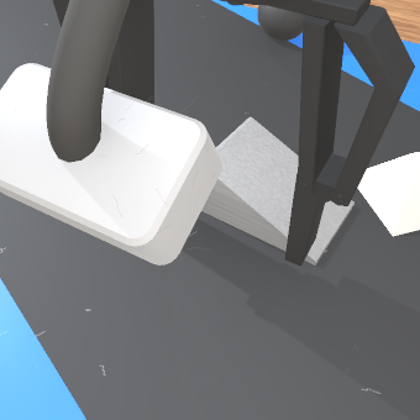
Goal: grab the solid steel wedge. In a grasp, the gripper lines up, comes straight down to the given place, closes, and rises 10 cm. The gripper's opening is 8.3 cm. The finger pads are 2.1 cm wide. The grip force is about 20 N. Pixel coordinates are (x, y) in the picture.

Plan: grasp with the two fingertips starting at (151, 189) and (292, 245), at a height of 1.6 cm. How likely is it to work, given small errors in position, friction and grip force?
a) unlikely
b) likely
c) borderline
a
